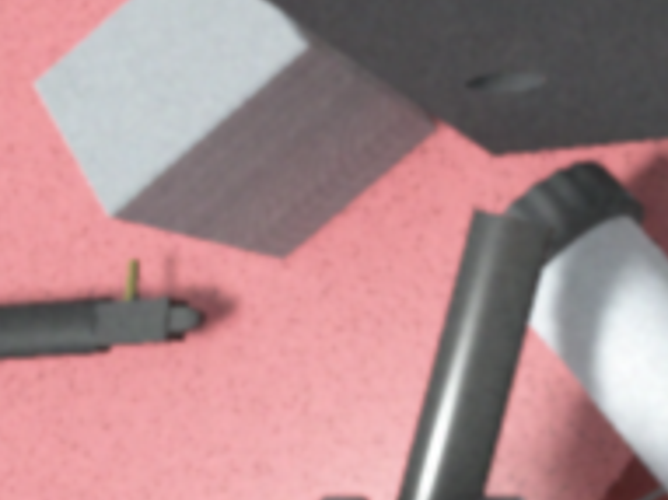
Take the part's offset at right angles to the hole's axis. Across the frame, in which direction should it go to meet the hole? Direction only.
left
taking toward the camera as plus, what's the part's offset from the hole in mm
+4.3 mm
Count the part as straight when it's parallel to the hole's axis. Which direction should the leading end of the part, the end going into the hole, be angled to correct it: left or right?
left
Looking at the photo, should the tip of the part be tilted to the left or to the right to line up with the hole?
To the left.
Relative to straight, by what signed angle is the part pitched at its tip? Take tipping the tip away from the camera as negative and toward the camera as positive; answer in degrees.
+13°
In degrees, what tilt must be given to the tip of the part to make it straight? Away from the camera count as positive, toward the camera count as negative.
+13°
